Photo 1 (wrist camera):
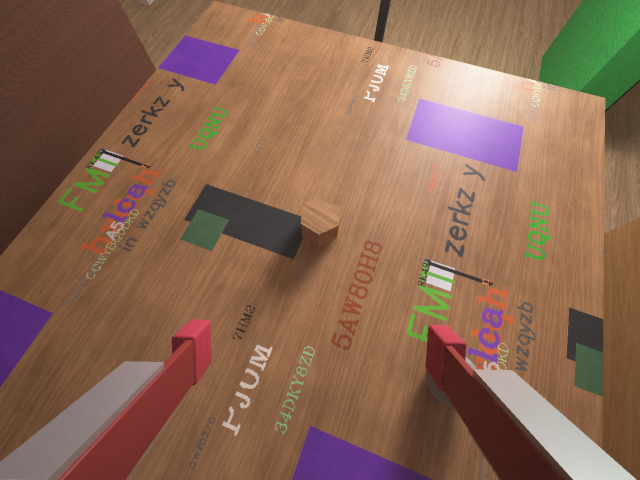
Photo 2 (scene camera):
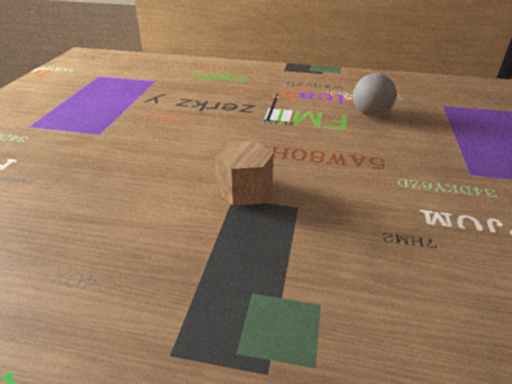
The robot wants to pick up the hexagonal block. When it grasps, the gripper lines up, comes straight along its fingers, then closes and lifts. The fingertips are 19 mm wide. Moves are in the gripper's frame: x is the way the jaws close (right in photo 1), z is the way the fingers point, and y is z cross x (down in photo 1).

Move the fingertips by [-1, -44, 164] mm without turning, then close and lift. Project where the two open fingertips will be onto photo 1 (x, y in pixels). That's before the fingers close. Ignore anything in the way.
[270, 223] and [371, 225]

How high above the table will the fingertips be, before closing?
20 mm

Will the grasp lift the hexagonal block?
Yes.

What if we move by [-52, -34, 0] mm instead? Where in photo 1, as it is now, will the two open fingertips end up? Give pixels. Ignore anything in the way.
[94, 266] and [315, 271]

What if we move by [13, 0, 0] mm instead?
[240, 342] and [455, 347]

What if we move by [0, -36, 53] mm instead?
[240, 247] and [401, 251]

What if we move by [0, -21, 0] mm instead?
[210, 297] and [429, 302]
